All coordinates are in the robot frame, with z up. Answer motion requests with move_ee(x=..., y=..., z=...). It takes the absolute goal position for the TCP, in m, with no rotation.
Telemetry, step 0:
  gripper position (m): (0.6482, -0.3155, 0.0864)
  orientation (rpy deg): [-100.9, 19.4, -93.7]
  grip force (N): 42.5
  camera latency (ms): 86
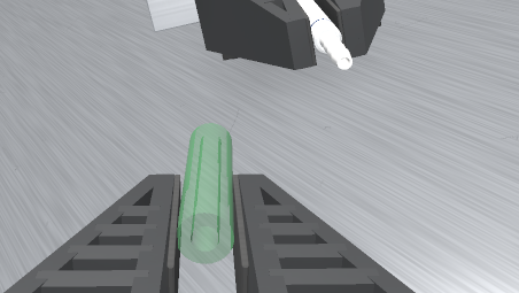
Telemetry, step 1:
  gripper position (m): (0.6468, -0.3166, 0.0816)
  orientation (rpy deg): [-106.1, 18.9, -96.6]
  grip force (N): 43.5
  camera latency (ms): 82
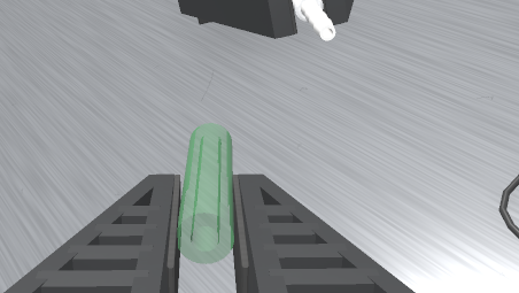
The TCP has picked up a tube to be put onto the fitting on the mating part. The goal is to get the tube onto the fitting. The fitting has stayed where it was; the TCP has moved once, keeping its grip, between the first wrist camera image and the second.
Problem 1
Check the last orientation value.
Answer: [-106.1, 18.9, -96.6]
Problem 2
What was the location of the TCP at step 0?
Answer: (0.6482, -0.3155, 0.0864)
